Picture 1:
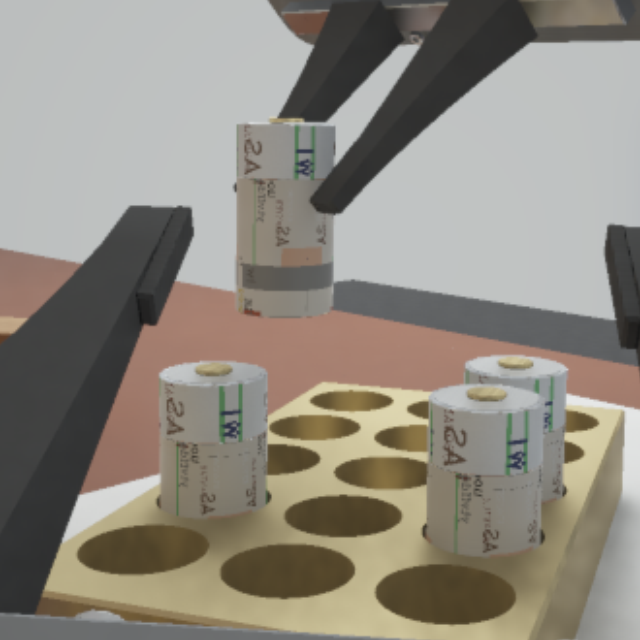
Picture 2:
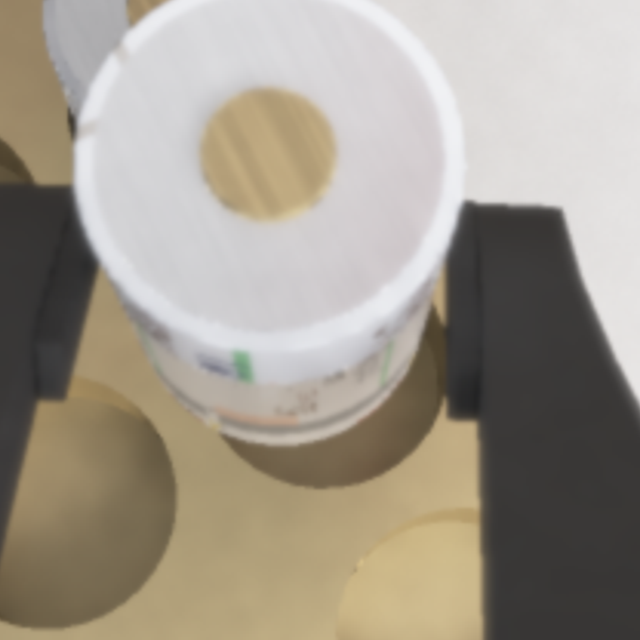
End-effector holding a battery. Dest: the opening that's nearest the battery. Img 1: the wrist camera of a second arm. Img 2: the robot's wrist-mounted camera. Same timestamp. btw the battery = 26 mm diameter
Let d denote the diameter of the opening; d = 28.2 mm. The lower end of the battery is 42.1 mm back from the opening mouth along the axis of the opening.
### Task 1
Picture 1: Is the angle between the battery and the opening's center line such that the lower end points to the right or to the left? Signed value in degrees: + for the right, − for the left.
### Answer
0

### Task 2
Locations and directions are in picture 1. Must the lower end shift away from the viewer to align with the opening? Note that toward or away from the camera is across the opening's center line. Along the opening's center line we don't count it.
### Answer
Yes

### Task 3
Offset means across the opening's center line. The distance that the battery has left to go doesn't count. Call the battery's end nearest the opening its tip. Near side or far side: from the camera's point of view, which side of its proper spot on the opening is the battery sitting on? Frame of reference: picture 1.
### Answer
Near side
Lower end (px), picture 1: (284, 309)
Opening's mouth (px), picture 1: (269, 458)
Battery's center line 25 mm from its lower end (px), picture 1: (285, 217)
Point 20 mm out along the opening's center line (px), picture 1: (269, 387)
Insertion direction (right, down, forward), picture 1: [-0.01, 0.99, 0.12]
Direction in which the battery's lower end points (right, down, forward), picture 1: [-0.02, 0.99, 0.13]
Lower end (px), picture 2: (280, 302)
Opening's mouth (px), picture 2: (323, 362)
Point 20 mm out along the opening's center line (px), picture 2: (326, 330)
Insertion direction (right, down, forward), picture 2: [0.02, 0.21, 0.98]
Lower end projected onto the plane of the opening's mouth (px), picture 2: (283, 374)
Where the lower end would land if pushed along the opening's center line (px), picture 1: (284, 461)
